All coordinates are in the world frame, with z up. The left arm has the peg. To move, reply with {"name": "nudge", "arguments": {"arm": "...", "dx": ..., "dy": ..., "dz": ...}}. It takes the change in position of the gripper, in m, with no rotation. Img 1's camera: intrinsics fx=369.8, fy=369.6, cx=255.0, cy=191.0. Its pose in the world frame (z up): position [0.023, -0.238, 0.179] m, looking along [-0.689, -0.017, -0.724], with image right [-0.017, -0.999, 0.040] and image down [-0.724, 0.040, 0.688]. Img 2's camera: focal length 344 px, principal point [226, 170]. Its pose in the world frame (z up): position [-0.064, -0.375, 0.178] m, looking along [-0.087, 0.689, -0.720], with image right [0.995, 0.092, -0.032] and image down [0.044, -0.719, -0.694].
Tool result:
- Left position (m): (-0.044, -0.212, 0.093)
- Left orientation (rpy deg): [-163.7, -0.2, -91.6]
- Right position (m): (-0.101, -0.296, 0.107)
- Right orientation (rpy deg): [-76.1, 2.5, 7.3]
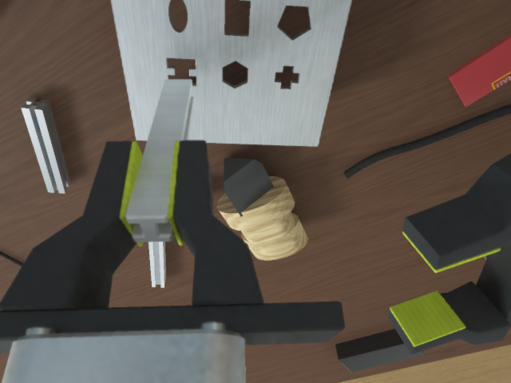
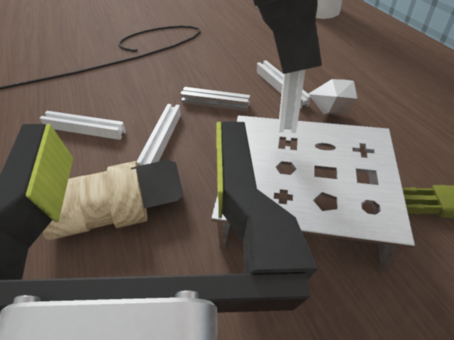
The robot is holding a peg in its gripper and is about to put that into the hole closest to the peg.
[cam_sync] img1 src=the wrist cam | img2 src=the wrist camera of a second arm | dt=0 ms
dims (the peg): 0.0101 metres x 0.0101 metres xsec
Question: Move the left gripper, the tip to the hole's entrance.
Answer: {"name": "nudge", "arguments": {"arm": "left", "dx": 0.002, "dy": 0.000, "dz": -0.012}}
